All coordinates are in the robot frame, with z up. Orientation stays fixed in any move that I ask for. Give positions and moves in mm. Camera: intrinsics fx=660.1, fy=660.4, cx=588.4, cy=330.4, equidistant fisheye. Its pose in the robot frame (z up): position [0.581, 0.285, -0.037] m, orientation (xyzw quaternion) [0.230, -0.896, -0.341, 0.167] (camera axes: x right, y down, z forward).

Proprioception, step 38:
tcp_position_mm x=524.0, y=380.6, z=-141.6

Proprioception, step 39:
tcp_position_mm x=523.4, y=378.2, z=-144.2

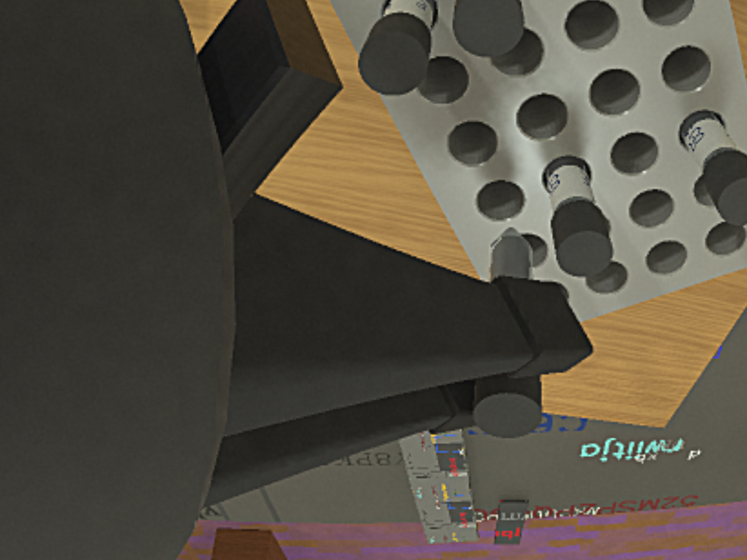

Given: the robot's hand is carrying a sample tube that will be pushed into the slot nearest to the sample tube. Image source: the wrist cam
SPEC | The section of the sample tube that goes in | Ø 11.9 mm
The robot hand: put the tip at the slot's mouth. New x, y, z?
x=526.5, y=377.7, z=-157.5
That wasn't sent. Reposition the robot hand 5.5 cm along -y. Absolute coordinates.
x=523.4, y=323.2, z=-144.2
